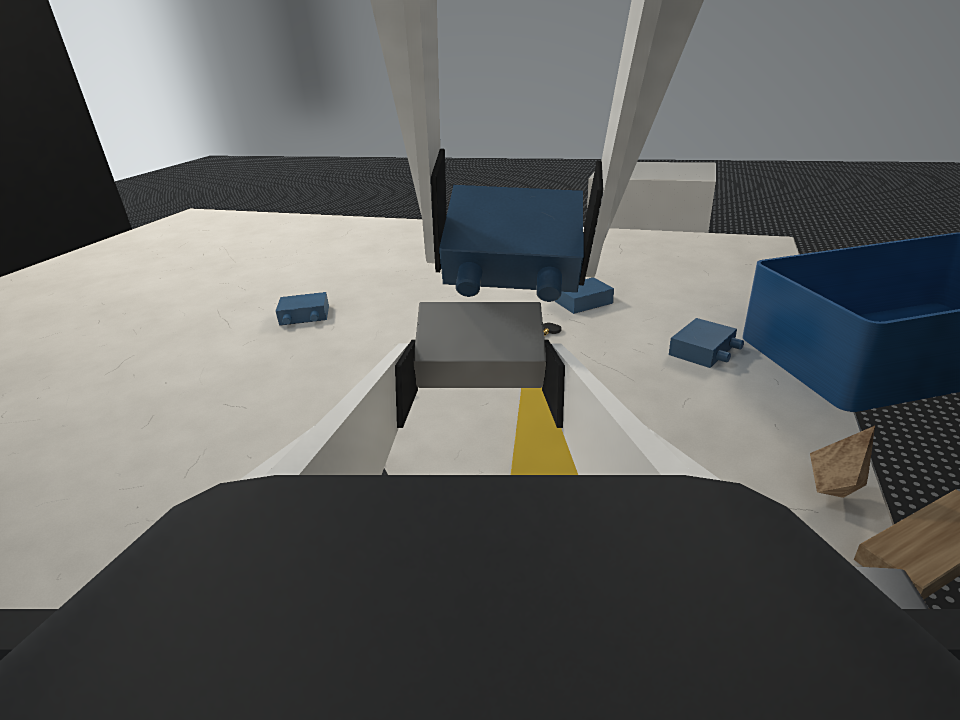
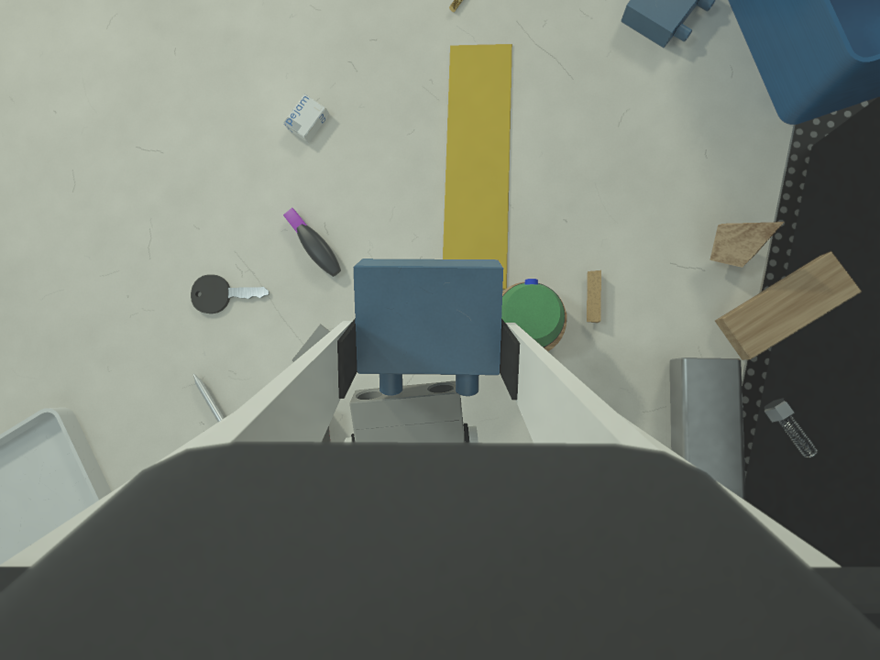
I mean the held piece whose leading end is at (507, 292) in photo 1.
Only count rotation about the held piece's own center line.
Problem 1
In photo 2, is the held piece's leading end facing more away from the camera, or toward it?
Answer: Away
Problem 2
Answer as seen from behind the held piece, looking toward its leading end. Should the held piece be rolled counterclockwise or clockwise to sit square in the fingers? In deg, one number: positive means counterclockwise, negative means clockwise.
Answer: 2
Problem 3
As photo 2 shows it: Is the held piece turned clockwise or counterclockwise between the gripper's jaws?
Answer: Clockwise
